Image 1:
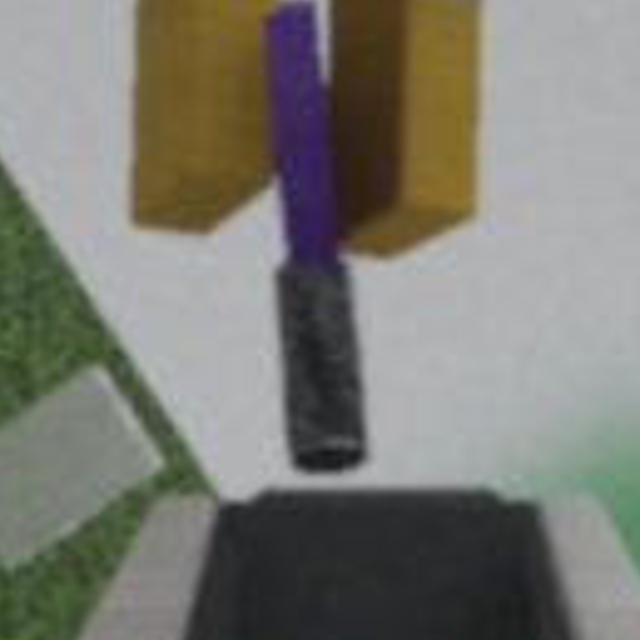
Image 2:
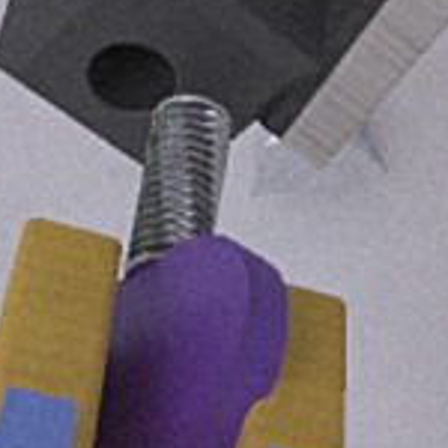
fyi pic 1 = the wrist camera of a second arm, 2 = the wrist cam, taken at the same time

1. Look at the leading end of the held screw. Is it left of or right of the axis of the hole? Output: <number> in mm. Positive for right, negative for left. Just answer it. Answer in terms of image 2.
+7
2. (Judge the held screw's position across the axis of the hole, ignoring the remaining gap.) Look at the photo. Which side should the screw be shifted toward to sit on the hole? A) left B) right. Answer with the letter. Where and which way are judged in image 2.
A
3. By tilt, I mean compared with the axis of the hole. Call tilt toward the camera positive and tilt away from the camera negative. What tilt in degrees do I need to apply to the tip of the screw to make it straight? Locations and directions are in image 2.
-11°
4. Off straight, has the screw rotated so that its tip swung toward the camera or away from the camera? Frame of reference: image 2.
Toward the camera
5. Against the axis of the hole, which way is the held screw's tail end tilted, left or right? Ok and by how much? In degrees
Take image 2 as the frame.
0°
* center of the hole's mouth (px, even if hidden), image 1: (390, 510)
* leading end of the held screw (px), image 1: (329, 461)
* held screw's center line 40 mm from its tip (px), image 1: (297, 84)
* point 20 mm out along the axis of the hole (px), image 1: (390, 302)
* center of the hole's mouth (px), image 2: (132, 80)
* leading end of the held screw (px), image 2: (194, 118)
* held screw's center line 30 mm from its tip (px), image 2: (146, 379)
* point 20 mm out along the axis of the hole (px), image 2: (103, 219)
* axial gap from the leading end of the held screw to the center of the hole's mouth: 4 mm
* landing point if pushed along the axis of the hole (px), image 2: (198, 92)
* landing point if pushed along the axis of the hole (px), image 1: (328, 504)
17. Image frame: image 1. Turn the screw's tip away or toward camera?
away
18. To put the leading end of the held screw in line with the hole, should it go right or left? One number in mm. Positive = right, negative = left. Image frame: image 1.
+6
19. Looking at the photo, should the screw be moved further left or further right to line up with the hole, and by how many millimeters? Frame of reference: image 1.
Further right, 6 mm
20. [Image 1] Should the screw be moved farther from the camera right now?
Yes
